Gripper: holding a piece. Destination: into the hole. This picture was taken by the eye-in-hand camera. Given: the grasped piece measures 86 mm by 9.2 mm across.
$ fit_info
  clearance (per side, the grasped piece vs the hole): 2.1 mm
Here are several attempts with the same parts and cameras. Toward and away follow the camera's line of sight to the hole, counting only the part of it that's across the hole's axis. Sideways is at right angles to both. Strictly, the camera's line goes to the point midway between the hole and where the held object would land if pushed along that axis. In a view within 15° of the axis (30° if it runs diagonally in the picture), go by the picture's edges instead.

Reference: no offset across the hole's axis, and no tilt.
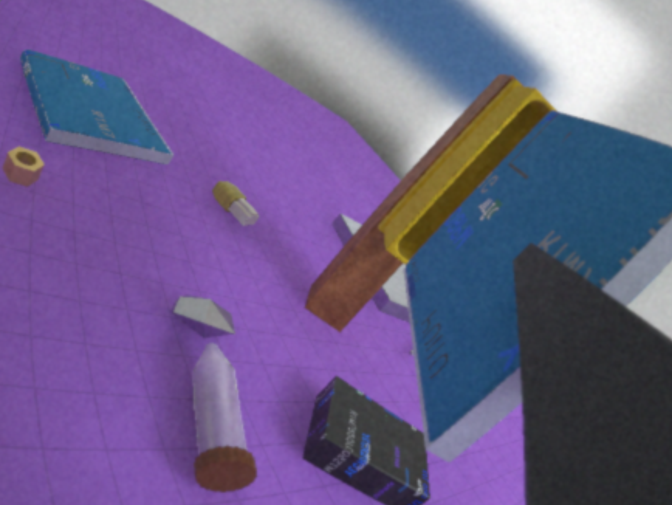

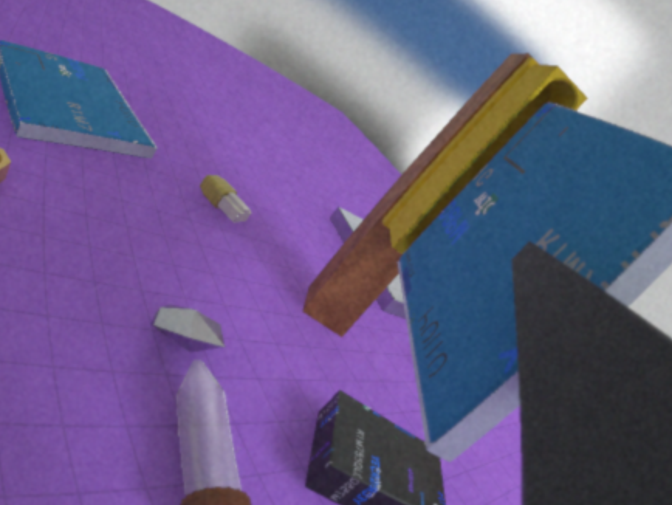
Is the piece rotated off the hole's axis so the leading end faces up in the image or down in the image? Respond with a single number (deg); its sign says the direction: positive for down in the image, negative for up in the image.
-1

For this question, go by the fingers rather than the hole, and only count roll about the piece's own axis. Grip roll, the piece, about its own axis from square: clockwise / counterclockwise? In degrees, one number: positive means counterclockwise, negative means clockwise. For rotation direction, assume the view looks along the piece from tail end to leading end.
0

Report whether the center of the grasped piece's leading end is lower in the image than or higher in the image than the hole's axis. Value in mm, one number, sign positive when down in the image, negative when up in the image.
+6.6
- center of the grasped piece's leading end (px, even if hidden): (479, 187)
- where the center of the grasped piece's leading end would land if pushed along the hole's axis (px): (479, 187)
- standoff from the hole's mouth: 0.5 mm

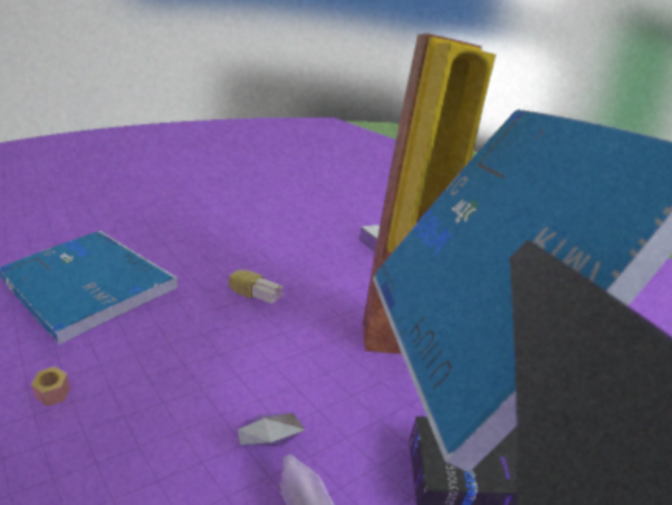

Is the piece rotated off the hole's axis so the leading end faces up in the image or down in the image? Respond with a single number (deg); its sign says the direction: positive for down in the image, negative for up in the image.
+4

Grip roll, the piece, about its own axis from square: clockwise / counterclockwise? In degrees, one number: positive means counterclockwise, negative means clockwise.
+1

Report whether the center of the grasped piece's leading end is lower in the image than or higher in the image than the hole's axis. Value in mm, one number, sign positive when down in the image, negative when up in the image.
+9.2
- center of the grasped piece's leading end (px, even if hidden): (452, 197)
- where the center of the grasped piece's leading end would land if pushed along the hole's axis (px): (449, 193)
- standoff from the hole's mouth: 5.3 mm

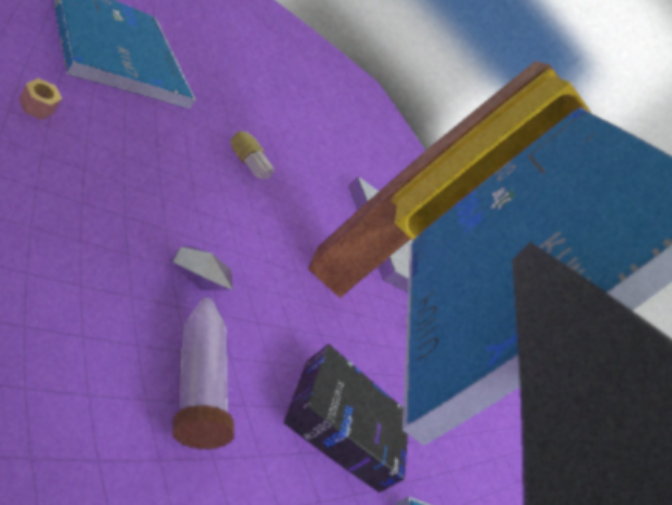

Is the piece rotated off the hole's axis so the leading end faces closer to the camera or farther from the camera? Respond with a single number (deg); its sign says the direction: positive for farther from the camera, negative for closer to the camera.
0

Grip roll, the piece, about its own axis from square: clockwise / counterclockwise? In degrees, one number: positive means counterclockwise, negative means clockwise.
-6

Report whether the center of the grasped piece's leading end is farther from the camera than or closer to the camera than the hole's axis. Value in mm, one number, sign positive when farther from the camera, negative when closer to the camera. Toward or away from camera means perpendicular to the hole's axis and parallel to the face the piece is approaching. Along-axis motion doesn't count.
+0.6
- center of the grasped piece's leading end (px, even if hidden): (500, 182)
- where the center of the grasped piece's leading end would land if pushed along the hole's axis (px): (493, 170)
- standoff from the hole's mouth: 17.6 mm

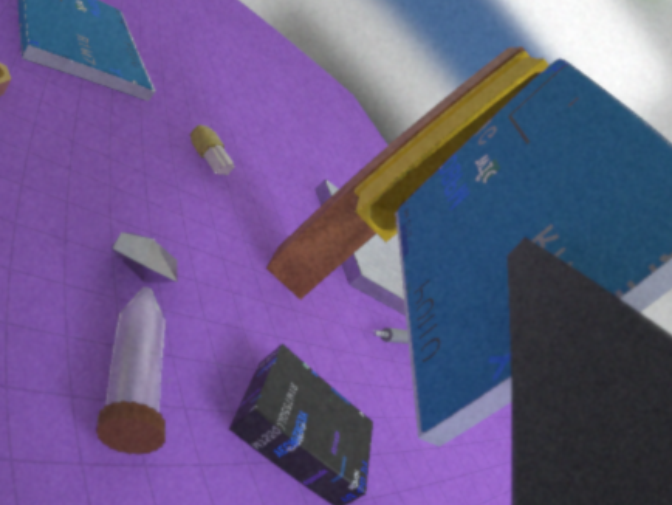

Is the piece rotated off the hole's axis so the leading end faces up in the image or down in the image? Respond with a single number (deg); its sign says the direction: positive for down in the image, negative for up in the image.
-14

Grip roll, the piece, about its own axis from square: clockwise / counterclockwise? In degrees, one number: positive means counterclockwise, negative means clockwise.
-1

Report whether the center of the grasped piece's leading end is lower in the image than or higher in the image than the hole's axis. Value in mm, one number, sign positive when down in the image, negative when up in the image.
-5.2
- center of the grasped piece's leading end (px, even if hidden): (481, 142)
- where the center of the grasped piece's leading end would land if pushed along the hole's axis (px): (478, 138)

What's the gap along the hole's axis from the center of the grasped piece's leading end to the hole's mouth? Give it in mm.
Can't tell exactly when looking along the axis: about 3 to 22 mm. A side view would settle it.
